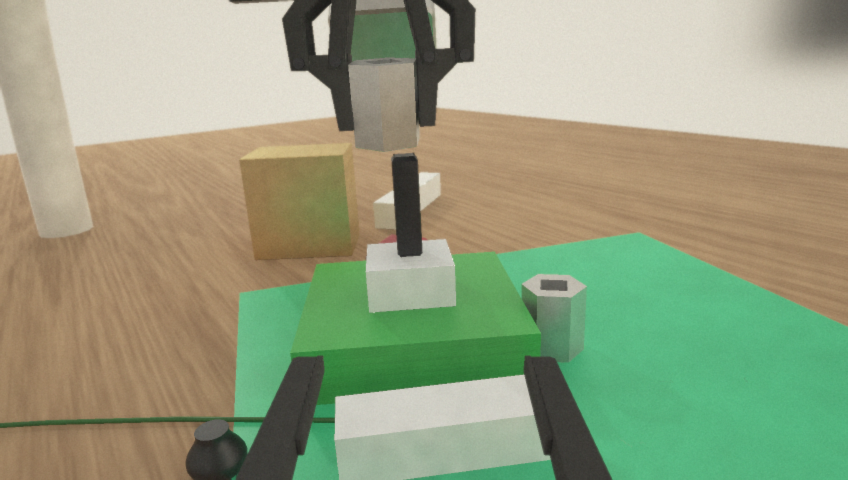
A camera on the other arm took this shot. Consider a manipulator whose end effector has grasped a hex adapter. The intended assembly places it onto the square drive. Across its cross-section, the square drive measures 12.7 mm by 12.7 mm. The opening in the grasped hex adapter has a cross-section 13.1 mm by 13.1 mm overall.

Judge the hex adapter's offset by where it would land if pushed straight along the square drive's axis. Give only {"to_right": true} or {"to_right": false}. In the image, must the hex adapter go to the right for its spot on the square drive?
{"to_right": true}
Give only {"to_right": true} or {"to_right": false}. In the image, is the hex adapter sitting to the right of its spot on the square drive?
{"to_right": false}
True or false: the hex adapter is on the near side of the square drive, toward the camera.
True
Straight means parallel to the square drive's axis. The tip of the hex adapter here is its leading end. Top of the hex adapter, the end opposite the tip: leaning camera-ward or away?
Camera-ward
